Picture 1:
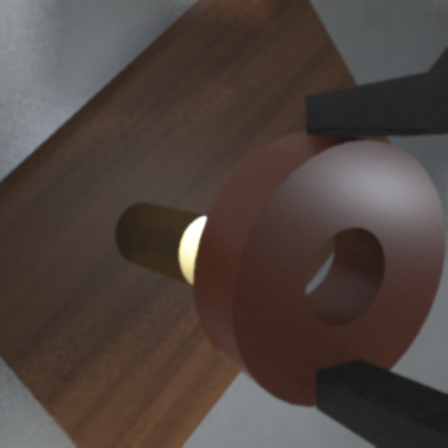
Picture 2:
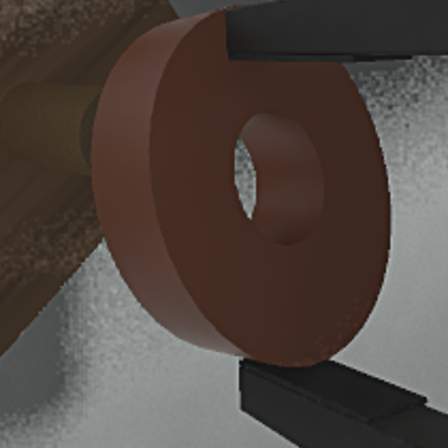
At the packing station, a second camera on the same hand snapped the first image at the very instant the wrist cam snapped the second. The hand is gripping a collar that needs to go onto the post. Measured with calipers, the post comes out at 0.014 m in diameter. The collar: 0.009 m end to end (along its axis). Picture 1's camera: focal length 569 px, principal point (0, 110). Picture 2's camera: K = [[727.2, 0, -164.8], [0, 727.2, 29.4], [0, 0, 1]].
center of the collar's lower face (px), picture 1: (298, 254)
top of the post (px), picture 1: (209, 252)
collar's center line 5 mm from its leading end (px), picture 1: (324, 266)
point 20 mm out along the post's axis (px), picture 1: (298, 278)
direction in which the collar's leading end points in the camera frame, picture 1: [-0.31, -0.14, 0.94]
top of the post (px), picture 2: (116, 134)
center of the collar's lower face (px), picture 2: (214, 177)
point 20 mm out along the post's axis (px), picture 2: (231, 151)
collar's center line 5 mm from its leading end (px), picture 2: (250, 177)
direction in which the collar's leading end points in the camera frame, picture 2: [-0.41, 0.19, 0.89]
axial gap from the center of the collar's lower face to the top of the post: 18.8 mm
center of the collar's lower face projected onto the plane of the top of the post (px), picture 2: (109, 157)
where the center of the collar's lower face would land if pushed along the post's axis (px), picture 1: (215, 234)
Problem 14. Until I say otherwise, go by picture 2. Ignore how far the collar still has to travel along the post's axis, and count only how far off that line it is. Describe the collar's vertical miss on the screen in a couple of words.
Too far down
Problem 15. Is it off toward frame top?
No
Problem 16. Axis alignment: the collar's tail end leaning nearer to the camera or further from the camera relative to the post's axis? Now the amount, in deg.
further, 1.3 deg
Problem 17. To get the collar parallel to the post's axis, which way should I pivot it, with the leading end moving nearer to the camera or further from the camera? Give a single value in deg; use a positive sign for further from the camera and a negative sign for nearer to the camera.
+1.3
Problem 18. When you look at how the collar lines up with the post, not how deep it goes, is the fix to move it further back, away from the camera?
Yes
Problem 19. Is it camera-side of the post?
Yes.
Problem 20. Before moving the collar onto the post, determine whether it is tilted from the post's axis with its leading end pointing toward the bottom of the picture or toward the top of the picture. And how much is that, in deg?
down, 10.2 deg
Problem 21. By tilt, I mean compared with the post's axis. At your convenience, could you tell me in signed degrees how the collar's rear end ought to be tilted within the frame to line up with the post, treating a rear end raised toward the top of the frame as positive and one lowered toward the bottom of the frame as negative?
-10.2°
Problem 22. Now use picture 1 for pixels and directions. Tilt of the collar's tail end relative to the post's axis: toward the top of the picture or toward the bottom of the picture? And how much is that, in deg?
down, 10.2 deg
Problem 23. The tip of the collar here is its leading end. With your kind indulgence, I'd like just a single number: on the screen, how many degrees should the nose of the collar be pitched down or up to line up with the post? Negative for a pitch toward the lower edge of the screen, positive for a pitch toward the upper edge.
-10.2°
